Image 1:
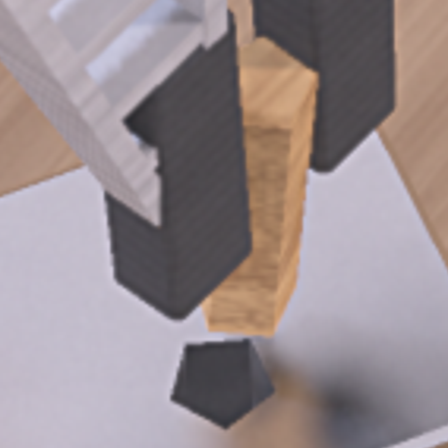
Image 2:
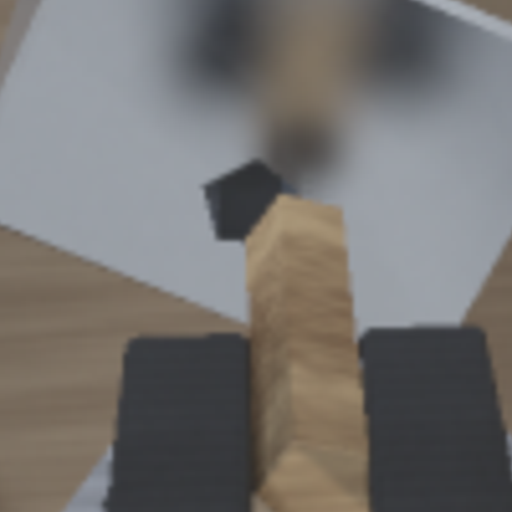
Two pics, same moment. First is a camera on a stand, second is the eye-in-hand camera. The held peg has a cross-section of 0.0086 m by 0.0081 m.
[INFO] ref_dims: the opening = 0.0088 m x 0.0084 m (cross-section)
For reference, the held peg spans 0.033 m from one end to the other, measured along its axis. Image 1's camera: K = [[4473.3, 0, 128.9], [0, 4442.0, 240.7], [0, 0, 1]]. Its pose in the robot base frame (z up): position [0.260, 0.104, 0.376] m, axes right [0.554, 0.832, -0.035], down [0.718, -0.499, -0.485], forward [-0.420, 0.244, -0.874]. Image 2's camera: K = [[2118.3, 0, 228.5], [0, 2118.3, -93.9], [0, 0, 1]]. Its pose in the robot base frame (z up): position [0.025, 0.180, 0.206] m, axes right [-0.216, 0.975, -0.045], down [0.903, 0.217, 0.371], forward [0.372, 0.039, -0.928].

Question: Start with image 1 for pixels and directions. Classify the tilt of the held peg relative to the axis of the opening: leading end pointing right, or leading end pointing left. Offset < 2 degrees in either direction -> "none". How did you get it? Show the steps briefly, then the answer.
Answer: Leading end at (243, 297)
30 mm back along its center line: (258, 104)
If it were straight, that would be at (238, 111)
The difference has a component of 20.1 px right
At about 13.13 px/mm, that's 20.1 / 13.13 = 1.5 mm
Its rear end leans asin(1.5 / 30) = 3° that way, so its leading end points left
Answer: Left
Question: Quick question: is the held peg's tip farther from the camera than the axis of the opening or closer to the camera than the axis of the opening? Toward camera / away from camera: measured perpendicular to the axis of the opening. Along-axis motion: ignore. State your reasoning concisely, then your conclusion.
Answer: Image 1: leading end at (243, 297), opening at (221, 380)
Image 2: leading end at (299, 236), opening at (251, 205)
Let g be the gap along the axis, d the offset away from image 1's camera, and s the offset to the right in image 1
s ≈ 2.0 mm
In image 1 it looks 6.8 mm out along the axis: 0.46 g + 0.89 d - 0.01 s = 6.8
In image 2 it looks 2.3 mm out along the axis: 0.5 g - 0.64 d + 0.58 s = 2.3
Solving: g = 7.3 mm, d = 3.9 mm
Answer: Farther
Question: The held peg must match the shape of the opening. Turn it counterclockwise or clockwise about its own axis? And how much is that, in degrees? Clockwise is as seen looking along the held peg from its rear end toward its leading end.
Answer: Clockwise, 27 degrees
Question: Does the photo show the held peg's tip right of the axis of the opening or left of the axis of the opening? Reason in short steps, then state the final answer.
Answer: Leading end at (243, 297), opening at (221, 380)
Gap along the axis ≈ 7.3 mm
Pushed straight in, it lands at (244, 338)
Its miss has a component of 24.5 px right
Scale that way ≈ 12.02 px/mm
Offset = 24.5 / 12.02 = 2.0 mm
Answer: Right
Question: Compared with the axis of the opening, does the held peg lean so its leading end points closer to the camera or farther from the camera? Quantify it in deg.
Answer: Closer, 1 degree
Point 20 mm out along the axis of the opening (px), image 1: (217, 266)
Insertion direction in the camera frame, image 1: [0.03, 0.48, 0.87]
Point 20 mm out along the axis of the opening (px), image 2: (242, 333)
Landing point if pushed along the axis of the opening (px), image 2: (300, 192)
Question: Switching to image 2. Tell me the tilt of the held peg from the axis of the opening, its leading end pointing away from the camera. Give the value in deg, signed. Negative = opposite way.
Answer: -1
